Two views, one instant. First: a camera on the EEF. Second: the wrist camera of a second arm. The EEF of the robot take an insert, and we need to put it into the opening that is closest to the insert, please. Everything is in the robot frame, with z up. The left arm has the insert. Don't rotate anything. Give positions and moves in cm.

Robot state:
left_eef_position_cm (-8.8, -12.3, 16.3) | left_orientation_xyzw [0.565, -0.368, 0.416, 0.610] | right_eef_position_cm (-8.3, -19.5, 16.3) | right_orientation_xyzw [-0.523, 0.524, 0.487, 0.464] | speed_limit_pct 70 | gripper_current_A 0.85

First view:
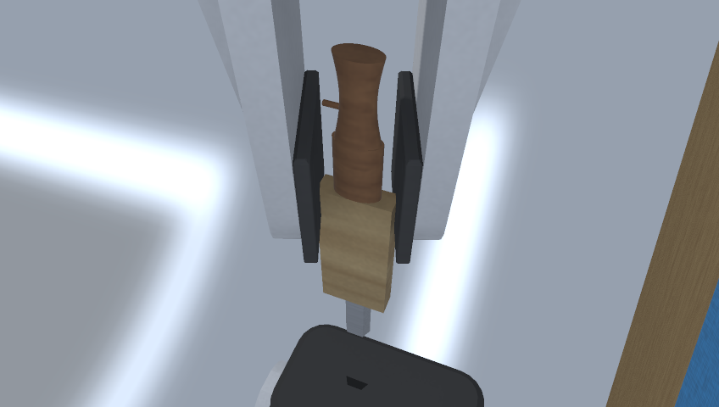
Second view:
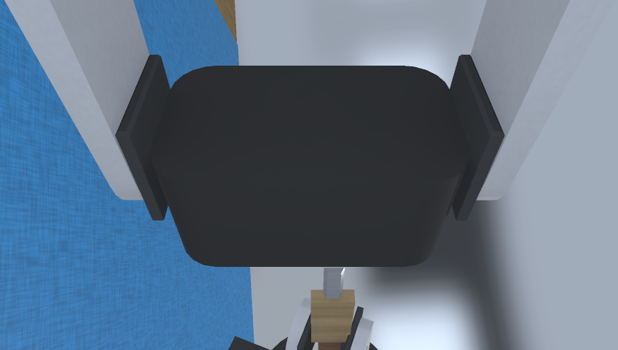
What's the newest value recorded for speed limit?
70%
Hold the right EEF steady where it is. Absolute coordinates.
(-8.3, -19.5, 16.3)
